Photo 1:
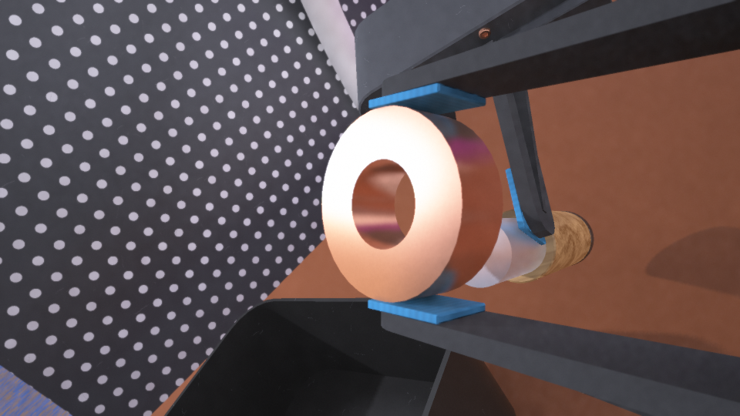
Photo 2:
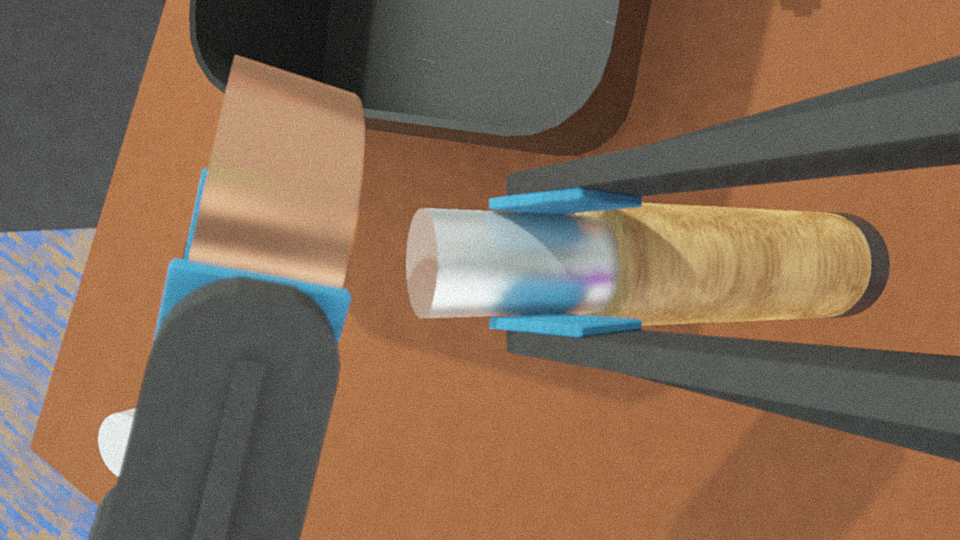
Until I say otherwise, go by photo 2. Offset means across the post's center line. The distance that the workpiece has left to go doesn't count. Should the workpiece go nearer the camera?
No

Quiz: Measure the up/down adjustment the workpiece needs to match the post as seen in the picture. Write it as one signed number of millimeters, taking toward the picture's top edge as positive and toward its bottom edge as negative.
-2 mm

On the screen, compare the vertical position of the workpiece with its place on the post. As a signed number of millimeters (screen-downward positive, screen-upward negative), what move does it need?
+2 mm

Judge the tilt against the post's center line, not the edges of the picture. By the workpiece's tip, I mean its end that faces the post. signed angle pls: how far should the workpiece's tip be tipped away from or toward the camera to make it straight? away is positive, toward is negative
-3°

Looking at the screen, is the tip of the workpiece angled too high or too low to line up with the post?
Too low

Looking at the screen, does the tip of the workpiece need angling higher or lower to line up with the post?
Higher
